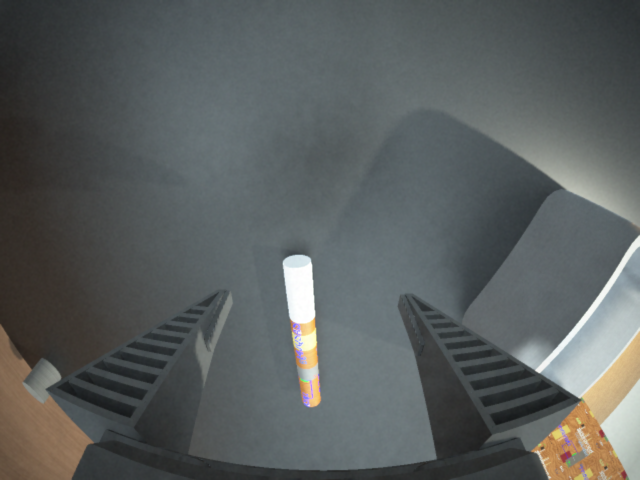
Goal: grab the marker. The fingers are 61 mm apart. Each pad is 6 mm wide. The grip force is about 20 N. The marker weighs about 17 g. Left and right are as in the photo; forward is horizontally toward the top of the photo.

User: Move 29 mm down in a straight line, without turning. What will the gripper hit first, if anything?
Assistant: Nothing
